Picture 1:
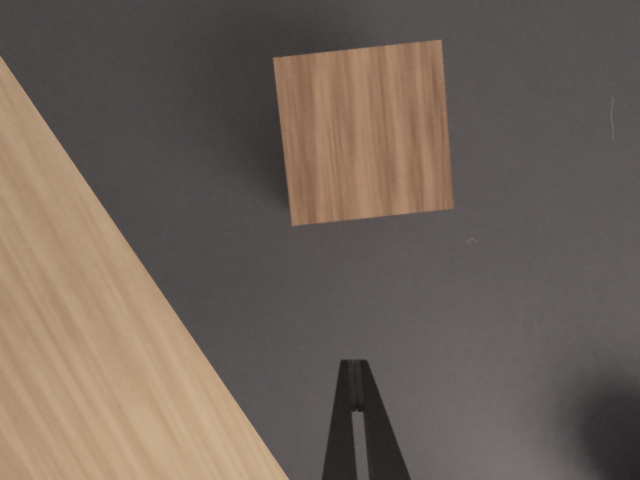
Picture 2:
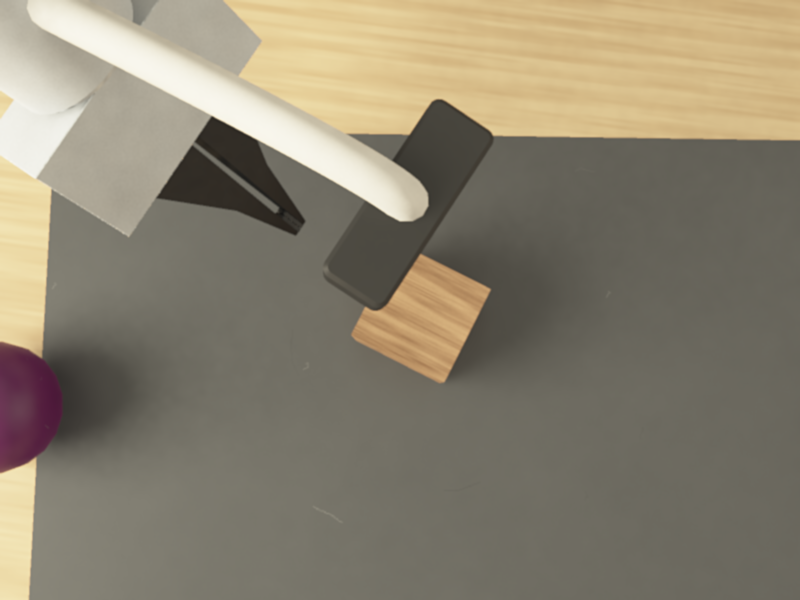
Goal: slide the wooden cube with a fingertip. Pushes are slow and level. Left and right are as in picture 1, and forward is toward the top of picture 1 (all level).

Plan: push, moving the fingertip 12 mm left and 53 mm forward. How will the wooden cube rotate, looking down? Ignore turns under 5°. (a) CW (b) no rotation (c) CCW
a

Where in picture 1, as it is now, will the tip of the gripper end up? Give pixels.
(314, 197)

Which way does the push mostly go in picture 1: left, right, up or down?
up

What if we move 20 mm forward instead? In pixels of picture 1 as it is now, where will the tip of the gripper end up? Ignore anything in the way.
(353, 301)

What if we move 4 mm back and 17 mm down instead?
(348, 355)
